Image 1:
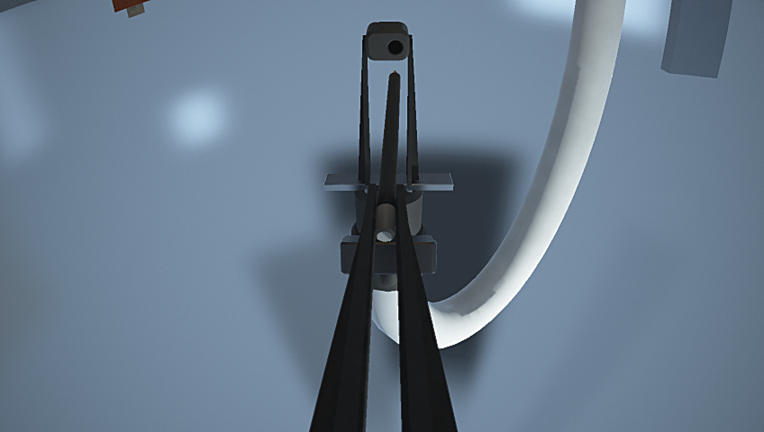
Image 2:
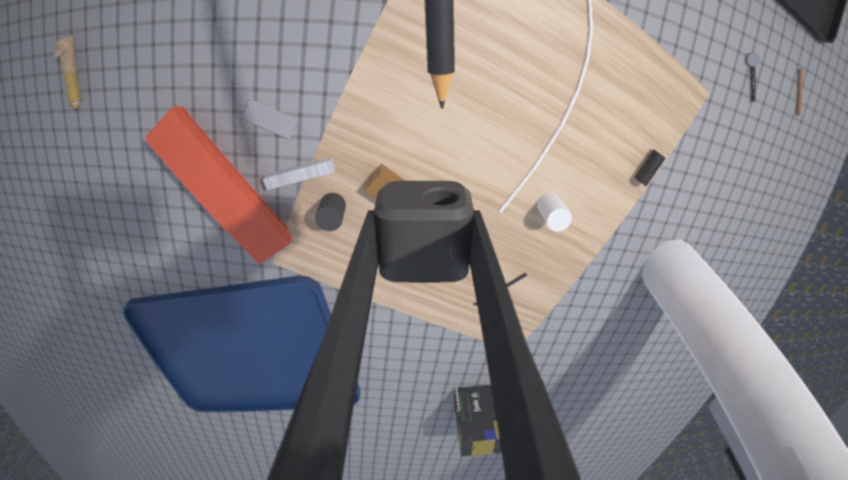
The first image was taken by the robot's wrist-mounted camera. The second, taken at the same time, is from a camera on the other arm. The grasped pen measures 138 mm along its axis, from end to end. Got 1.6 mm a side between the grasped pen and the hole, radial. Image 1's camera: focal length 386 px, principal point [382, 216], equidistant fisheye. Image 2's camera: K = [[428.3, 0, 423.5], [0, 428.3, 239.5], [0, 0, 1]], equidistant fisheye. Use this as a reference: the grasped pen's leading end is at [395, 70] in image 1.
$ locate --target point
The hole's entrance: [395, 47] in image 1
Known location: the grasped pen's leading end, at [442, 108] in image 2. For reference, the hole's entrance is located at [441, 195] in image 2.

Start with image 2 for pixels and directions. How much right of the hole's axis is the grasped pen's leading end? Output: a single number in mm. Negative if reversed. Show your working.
Leading end at [442, 108], hole at [441, 195]
Gap along the axis ≈ 30.1 mm
Pushed straight in, it lands at [440, 206]
Its miss has a component of 1.0 px left
Scale that way ≈ 3.3 px/mm
Offset = 1.0 / 3.3 = 0.3 mm
Final answer: -0.3

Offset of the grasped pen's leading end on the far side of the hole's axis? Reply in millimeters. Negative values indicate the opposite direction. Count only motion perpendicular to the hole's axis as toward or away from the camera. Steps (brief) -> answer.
Image 2: leading end at [442, 108], hole at [441, 195]
Image 1: leading end at [395, 70], hole at [395, 47]
Let g be the gap along the axis, d the offset away from image 2's camera, and s the offset to the right in image 2
s ≈ -0.3 mm
In image 2 it looks 23.2 mm out along the axis: 0.87 g + 0.49 d = 23.2
In image 1 it looks 14.8 mm out along the axis: 0.29 g - 0.95 d + 0.1 s = 14.8
Solving: g = 30.3 mm, d = -6.4 mm
Final answer: -6.4

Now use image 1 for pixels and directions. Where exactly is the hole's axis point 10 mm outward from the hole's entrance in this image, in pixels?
[395, 51]

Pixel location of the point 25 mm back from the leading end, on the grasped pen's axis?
[394, 87]

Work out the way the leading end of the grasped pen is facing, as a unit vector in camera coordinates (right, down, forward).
[0.05, -0.71, 0.70]

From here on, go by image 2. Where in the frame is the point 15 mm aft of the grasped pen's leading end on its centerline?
[440, 54]

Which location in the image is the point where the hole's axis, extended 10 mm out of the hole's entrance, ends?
[442, 166]

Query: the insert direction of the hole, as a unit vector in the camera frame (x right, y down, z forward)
[0.00, 0.82, 0.57]

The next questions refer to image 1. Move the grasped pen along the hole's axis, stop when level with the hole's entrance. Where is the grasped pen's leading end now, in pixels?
[394, 56]

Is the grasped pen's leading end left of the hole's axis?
Yes

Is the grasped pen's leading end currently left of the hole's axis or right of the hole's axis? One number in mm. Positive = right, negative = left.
-0.9
